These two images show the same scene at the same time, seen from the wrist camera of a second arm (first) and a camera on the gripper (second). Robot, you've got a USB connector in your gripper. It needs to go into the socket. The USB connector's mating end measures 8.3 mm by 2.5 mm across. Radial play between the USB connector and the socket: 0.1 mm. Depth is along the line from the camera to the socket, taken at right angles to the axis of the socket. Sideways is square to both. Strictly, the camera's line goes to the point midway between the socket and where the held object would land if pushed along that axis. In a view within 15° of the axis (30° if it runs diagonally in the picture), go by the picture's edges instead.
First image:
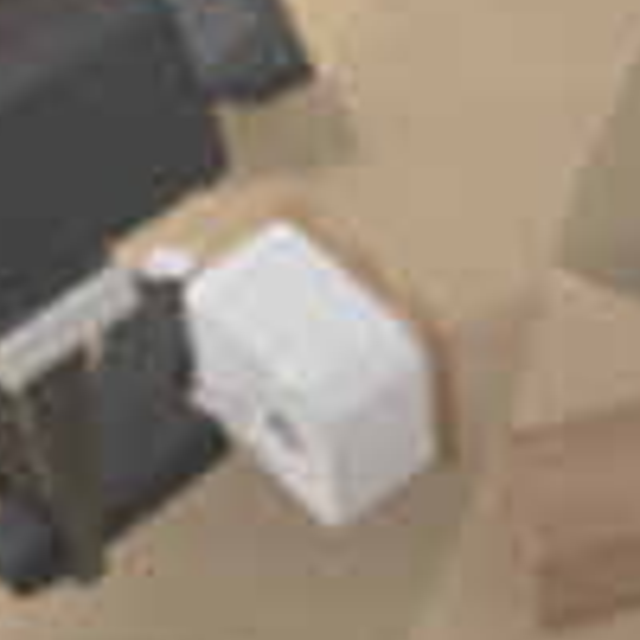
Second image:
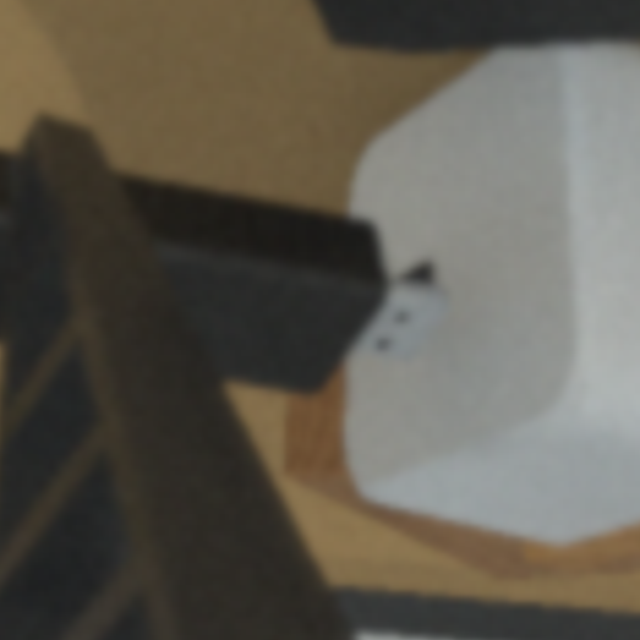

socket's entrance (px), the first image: (286, 434)
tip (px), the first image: (236, 391)
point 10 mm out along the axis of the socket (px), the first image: (234, 472)
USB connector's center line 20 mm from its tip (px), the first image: (131, 468)
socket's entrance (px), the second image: (407, 289)
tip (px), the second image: (427, 324)
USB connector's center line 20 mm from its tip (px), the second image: (192, 282)
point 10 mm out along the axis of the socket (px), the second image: (302, 261)
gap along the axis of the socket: 3 mm
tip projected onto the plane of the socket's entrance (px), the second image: (457, 332)
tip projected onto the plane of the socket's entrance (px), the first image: (250, 380)

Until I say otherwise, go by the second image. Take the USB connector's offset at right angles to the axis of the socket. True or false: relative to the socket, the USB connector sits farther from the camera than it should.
False

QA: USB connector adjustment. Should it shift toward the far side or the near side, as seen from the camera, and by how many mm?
Far side, 9 mm

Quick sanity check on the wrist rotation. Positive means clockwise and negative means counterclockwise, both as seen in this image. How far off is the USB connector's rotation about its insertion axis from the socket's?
-18°

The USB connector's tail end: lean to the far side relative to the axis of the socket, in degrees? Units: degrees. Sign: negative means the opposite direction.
1
